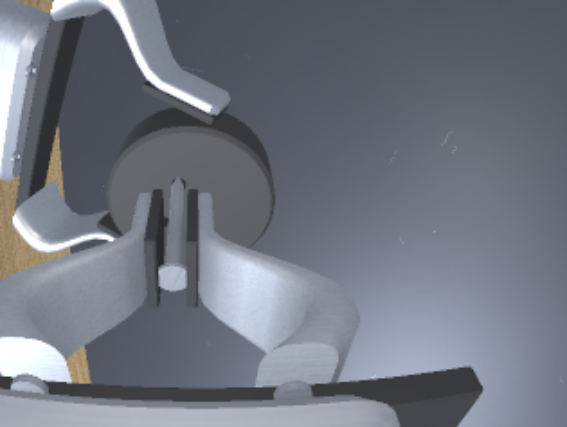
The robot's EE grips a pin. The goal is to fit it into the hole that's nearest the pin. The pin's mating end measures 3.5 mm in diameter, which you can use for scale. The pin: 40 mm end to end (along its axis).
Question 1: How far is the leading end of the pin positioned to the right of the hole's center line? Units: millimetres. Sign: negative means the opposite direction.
-0.5

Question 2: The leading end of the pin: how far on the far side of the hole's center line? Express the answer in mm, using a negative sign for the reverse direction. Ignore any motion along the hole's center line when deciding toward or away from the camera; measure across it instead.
-2.5

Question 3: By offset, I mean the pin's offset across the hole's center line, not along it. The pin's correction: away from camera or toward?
Away from the camera.

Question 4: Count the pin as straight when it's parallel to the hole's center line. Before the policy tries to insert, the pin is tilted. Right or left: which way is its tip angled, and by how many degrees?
Left, 3 degrees

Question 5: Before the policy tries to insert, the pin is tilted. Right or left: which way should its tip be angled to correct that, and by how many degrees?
Right, 3 degrees

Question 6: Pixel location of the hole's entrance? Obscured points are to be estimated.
(178, 184)

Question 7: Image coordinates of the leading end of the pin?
(178, 177)

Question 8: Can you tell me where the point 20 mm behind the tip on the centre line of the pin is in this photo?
(175, 220)

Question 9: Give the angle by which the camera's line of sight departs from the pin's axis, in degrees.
33°

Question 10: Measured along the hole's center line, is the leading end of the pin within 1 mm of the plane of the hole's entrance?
yes

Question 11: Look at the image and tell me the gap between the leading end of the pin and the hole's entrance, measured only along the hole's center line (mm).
0.2 mm

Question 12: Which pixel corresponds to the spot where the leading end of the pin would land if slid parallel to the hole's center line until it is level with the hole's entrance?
(178, 176)

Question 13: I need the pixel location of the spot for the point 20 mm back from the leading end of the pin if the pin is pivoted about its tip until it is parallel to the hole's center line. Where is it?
(171, 218)
